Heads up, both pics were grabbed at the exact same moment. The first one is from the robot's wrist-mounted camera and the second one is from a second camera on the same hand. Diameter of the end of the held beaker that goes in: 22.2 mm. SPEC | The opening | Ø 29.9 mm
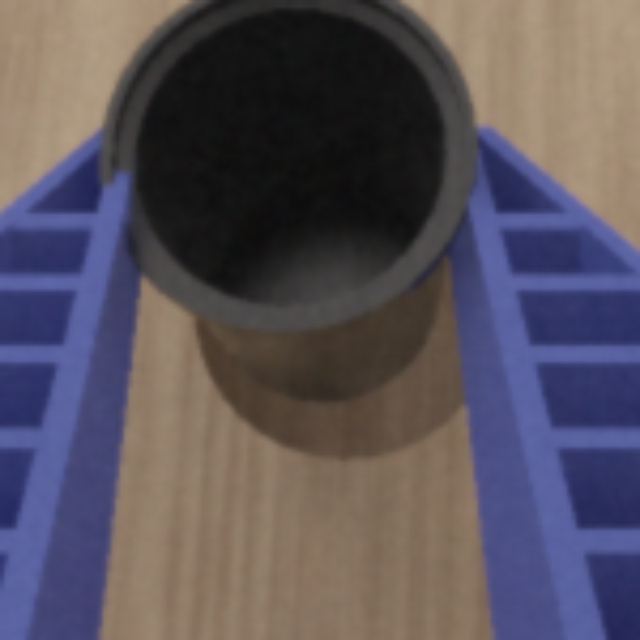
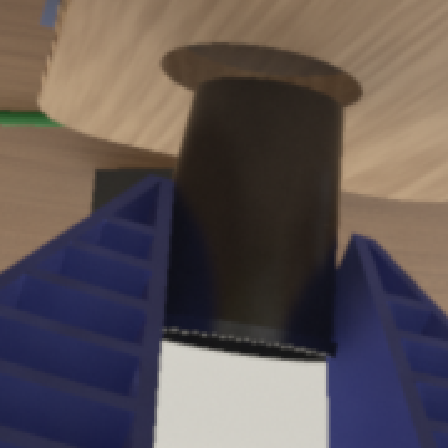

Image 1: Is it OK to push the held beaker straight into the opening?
Yes. It's lined up and straight, so guide it straight in.
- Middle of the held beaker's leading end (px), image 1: [325, 283]
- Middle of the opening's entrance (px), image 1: [346, 298]
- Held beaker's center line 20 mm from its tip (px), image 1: [306, 210]
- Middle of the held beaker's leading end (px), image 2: [269, 102]
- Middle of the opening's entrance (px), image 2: [261, 80]
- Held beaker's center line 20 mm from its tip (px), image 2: [249, 236]
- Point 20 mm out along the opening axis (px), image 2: [240, 213]
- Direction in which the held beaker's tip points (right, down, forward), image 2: [0.15, -0.91, 0.38]
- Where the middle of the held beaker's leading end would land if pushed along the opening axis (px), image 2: [272, 84]
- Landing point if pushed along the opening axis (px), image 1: [328, 293]

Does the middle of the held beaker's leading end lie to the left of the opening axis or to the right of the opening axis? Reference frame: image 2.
Right

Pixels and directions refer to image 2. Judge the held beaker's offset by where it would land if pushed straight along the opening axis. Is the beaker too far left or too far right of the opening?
right
